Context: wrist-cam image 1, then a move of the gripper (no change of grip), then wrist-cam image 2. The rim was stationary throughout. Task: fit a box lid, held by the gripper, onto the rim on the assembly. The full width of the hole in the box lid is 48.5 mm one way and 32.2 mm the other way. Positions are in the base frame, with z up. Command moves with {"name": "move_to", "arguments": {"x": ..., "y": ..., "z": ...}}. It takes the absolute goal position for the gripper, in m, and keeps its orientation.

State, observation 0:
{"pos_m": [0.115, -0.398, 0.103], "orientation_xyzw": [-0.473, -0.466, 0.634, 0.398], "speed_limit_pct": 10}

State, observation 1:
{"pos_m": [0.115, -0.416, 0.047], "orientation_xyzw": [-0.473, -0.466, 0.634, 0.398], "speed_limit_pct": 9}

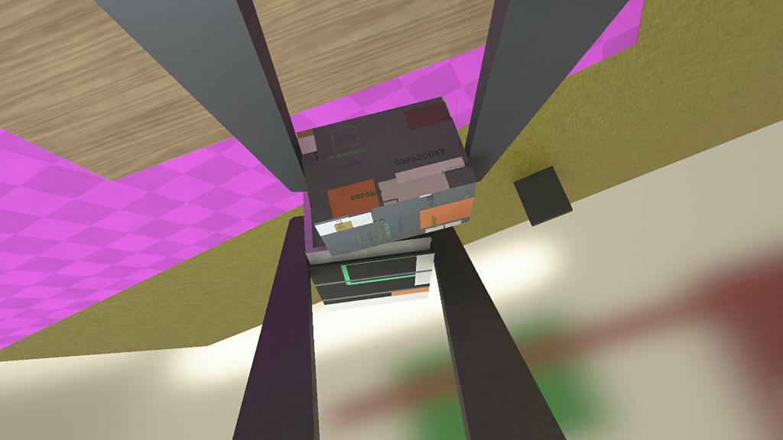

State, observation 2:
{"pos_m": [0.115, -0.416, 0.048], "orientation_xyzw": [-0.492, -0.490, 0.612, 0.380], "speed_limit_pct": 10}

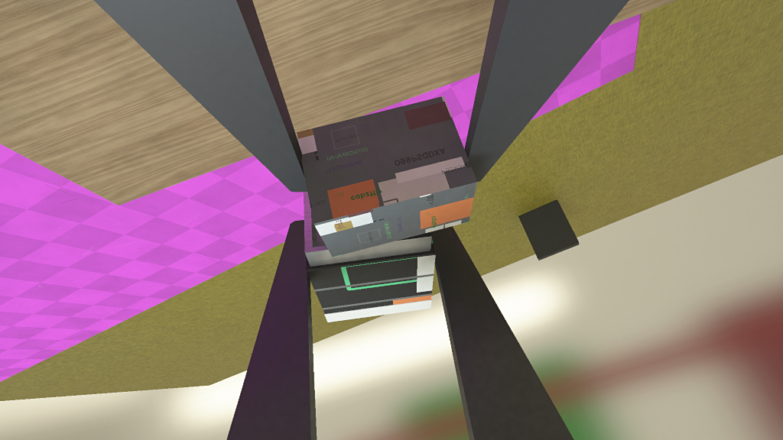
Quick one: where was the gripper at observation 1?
[0.115, -0.416, 0.047]
